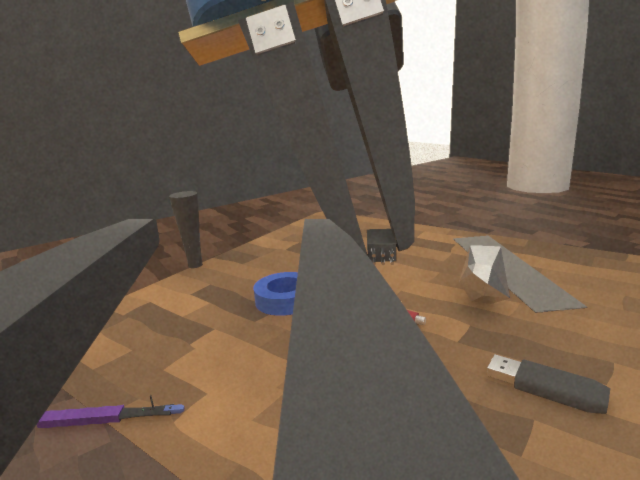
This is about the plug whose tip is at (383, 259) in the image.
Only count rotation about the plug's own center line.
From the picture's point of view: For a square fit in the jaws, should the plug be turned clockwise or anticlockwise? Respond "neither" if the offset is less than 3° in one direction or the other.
anticlockwise

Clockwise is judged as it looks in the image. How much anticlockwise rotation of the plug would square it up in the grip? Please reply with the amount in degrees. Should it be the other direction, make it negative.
13

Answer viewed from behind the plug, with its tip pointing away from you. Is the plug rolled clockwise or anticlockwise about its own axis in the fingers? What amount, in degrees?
anticlockwise, 13°

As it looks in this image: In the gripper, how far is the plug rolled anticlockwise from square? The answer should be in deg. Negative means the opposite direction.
-13
